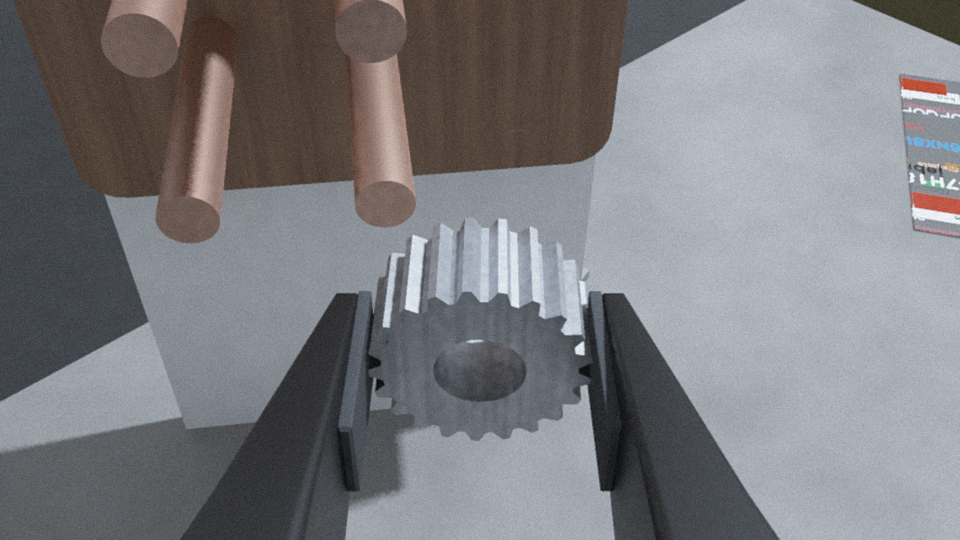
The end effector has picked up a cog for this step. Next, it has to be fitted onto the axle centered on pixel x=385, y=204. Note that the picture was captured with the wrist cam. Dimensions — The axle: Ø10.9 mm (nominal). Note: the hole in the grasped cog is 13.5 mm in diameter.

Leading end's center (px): (481, 297)
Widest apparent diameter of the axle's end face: 61 px
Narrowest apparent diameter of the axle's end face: 46 px
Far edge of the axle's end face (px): (389, 227)
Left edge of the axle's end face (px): (355, 208)
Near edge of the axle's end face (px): (381, 181)
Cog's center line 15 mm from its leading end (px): (479, 370)
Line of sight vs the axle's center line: 40°
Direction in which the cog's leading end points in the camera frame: [0.01, -0.68, 0.73]
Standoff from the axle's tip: 28.9 mm
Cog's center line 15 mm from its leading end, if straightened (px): (494, 371)
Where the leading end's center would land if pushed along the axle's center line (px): (459, 181)
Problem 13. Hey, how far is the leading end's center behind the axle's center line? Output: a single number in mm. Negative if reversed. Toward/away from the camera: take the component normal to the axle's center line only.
-3.0
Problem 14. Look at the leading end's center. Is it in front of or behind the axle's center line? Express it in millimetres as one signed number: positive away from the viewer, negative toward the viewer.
-3.0
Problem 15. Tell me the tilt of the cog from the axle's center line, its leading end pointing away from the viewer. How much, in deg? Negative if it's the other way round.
2
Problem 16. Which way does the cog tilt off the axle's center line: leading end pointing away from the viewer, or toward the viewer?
Away
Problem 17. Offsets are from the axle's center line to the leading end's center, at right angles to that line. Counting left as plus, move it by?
13.6 mm
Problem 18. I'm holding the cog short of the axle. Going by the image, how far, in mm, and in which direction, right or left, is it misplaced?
13.6 mm, right
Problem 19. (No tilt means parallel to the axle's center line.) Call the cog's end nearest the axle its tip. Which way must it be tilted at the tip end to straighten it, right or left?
left
